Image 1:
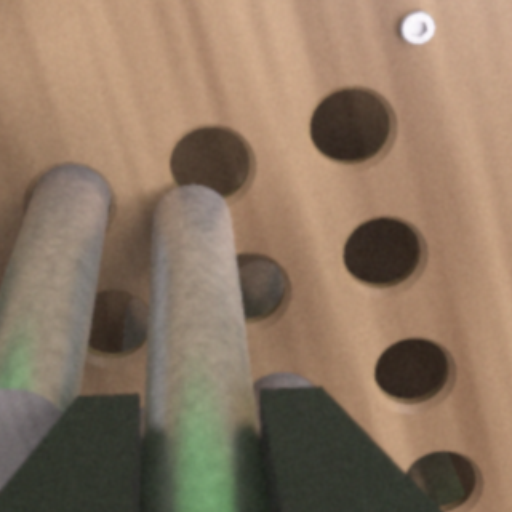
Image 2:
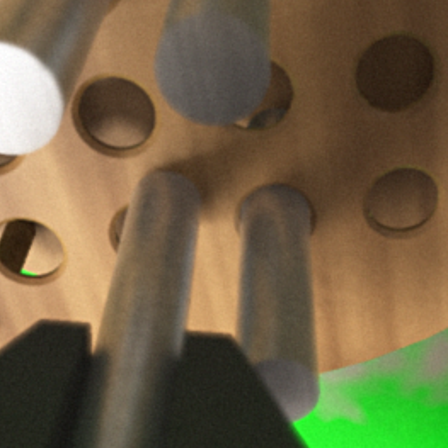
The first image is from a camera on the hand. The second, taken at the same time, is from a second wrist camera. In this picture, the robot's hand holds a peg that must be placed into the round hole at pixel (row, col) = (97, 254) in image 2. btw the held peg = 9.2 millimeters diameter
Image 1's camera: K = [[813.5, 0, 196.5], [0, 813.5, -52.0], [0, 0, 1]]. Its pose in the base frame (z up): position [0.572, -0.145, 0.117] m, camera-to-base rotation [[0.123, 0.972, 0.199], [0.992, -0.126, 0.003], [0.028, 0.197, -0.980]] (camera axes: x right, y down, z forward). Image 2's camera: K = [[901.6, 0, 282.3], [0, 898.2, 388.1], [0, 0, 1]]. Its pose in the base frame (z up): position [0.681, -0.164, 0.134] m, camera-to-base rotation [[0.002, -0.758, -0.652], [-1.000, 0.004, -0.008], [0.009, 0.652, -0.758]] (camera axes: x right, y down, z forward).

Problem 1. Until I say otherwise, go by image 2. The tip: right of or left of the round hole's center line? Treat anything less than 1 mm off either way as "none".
left

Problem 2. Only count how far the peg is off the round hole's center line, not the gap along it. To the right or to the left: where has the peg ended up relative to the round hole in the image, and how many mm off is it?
To the left, 9.3 mm

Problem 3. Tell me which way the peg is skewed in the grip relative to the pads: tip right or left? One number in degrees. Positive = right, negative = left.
0.0

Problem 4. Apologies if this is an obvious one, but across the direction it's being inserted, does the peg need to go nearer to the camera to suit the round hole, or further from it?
nearer
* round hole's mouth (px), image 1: (111, 328)
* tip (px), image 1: (191, 221)
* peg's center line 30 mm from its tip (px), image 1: (199, 413)
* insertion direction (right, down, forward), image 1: [-0.03, -0.20, 0.98]
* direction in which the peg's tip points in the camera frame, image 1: [-0.03, -0.20, 0.98]
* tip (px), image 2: (166, 203)
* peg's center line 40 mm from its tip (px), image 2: (129, 407)
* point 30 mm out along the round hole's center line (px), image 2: (249, 223)
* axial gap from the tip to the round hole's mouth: 1.3 mm
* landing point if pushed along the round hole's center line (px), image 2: (167, 198)
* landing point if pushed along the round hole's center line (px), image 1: (191, 215)

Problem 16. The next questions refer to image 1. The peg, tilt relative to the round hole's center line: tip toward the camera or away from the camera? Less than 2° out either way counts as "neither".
neither
